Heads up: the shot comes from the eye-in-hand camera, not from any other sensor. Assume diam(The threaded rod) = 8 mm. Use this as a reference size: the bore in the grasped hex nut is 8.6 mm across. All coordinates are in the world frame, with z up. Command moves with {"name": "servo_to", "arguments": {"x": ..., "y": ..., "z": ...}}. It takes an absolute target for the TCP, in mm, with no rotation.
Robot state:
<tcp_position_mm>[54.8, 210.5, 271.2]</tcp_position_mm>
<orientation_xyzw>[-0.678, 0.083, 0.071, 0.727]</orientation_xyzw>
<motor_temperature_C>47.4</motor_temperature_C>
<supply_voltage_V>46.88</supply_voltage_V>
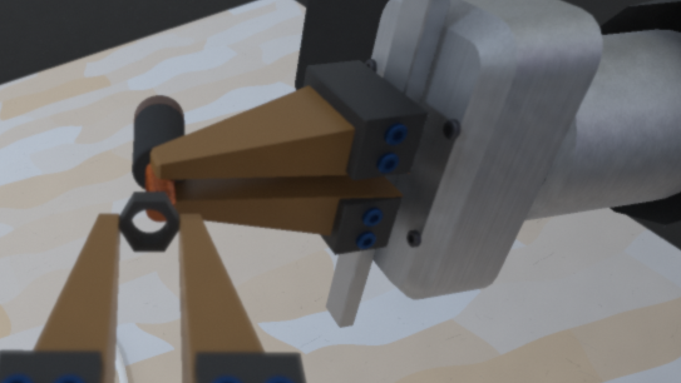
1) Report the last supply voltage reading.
46.88 V
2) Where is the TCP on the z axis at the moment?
271.2
